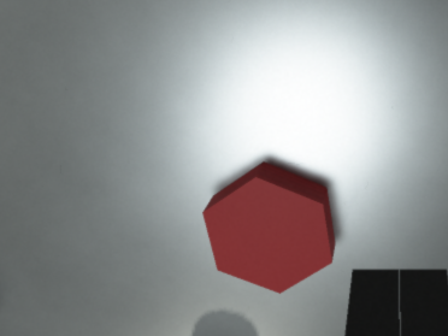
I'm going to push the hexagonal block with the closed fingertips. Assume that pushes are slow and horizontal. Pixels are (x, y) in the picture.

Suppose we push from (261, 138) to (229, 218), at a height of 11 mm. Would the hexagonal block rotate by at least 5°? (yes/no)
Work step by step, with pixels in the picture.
In the picture, it goes mostly down.
The center of mass is at (272, 229).
The push's line passes left of the center of mass.
Pushing down, left of the center of mass, turns it counterclockwise.
Answer: yes
